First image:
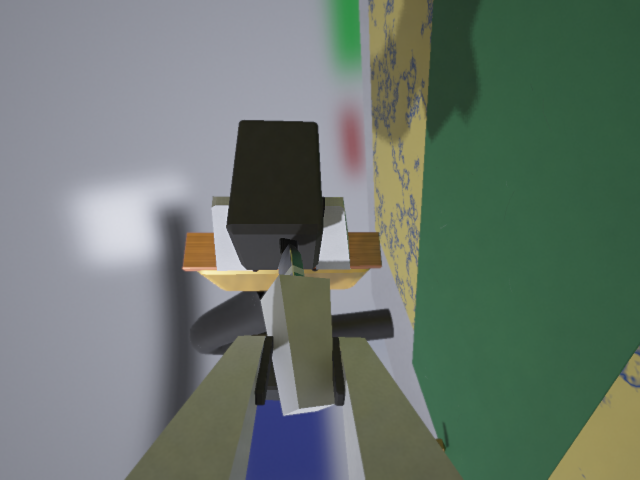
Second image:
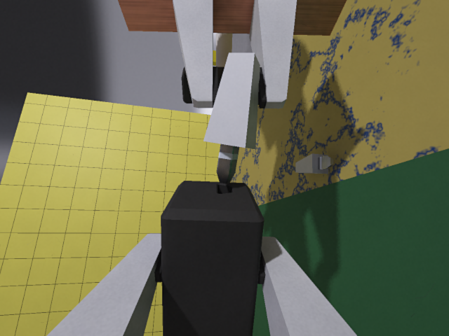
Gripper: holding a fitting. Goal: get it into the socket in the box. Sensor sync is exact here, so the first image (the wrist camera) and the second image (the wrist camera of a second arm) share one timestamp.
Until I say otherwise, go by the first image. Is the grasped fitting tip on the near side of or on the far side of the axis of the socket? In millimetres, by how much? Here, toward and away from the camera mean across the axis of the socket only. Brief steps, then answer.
The first image: tip at (289, 249), socket at (289, 246)
The second image: tip at (225, 182), socket at (225, 188)
Let g be the gap along the axis, d the offset away from the first image's camera, and s the offset to the right in the first image
s ≈ 0.0 mm
In the first image it looks 0.8 mm out along the axis: 0.89 g + 0.45 d = 0.8
In the second image it looks 2.3 mm out along the axis: 0.95 g - 0.32 d + 0.01 s = 2.3
Solving: g = 1.8 mm, d = -1.8 mm
=> near side, 1.8 mm
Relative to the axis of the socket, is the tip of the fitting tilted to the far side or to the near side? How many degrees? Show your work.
If it were straight, the fitting would be seen about 64° from end-on
It's seen about 57° from end-on
Its tail end leans 64 - 57 = 7° to the near side, so its tip points to the far side
=> far side, 7 deg
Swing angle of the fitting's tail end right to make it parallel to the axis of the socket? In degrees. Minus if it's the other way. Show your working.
Tip at (289, 249)
30 mm back along its center line: (300, 341)
If it were straight, that would be at (288, 345)
The difference has a component of 11.6 px right
At about 3.62 px/mm, that's 11.6 / 3.62 = 3.2 mm
Its tail end leans asin(3.2 / 30) = 6° that way, so its tip points left
=> -6
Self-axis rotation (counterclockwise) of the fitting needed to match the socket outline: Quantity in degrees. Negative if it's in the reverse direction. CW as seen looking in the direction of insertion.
23
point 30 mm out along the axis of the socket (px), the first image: (288, 339)
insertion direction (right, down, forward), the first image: [-0.04, -0.88, 0.47]
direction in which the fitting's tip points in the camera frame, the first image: [-0.16, -0.82, 0.55]
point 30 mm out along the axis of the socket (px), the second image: (229, 107)
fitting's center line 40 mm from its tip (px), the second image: (242, 77)
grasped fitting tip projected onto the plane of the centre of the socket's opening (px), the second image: (225, 186)
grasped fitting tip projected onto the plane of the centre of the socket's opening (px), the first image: (289, 244)
